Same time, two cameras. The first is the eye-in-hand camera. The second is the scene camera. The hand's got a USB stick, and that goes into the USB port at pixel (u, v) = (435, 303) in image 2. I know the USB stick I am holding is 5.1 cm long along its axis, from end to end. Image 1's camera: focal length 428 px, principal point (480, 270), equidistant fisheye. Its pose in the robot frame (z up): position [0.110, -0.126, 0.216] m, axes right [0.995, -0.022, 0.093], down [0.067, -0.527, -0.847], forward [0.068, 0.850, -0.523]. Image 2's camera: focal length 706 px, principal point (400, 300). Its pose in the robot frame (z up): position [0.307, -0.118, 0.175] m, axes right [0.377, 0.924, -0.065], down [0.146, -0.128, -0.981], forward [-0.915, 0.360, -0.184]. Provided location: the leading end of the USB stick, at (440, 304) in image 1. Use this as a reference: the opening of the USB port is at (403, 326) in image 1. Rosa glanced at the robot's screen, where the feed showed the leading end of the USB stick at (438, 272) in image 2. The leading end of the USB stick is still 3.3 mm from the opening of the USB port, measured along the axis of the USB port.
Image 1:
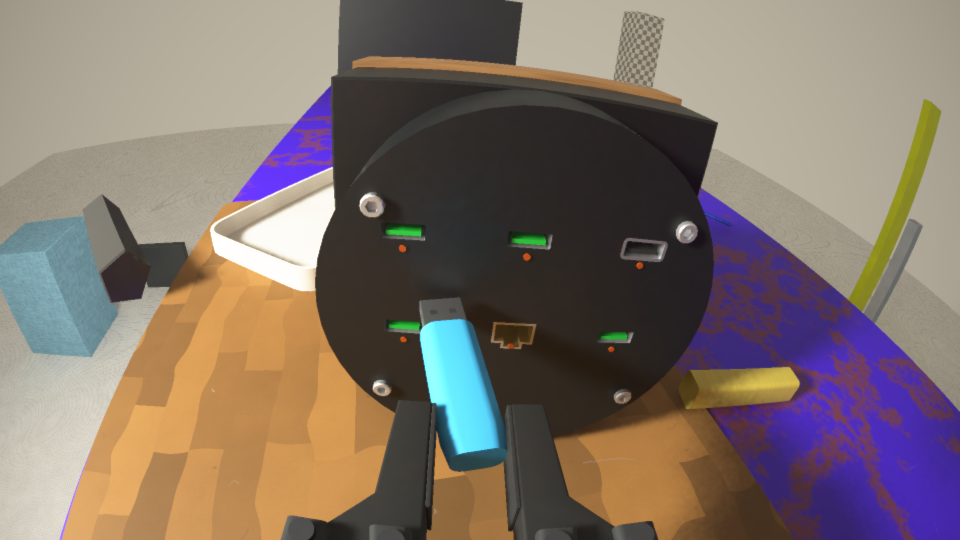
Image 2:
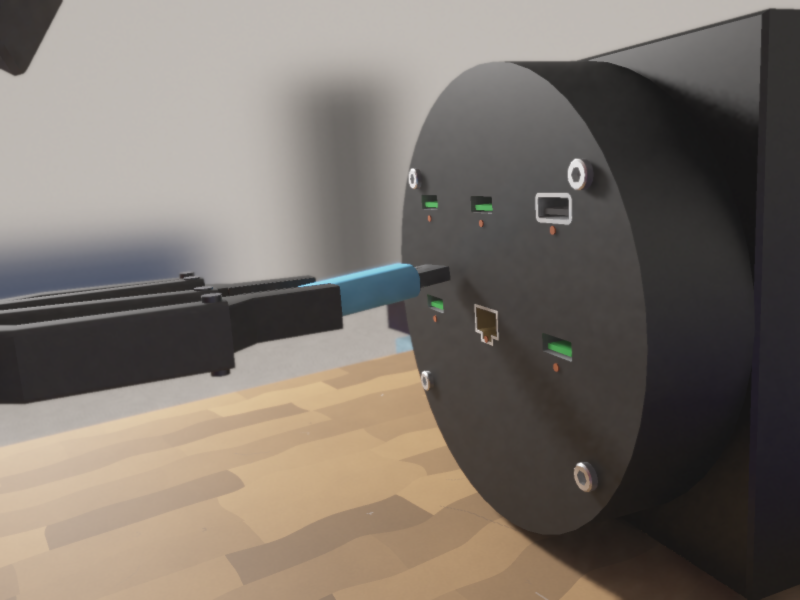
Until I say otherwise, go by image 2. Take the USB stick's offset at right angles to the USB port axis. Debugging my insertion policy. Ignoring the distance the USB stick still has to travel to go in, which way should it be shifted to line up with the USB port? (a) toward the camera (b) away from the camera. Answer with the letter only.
b
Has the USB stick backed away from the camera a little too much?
No
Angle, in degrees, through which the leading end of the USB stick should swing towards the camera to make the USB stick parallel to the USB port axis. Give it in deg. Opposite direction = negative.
10.9
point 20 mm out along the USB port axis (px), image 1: (395, 371)
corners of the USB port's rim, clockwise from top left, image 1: (383, 319), (422, 322), (422, 333), (384, 330)
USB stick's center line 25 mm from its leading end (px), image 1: (455, 368)
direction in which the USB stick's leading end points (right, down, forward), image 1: [-0.22, -0.58, 0.78]
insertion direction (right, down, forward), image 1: [-0.02, -0.53, 0.85]
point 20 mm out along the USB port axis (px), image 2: (378, 311)
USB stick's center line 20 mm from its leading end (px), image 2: (385, 285)
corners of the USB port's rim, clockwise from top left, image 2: (427, 293), (442, 299), (443, 313), (427, 307)
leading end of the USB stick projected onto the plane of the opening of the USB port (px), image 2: (448, 270)
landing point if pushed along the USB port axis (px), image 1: (440, 297)
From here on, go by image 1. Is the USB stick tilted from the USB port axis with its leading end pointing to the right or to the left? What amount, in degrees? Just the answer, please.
left, 12.1°
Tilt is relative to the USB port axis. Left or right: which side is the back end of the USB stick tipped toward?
Right
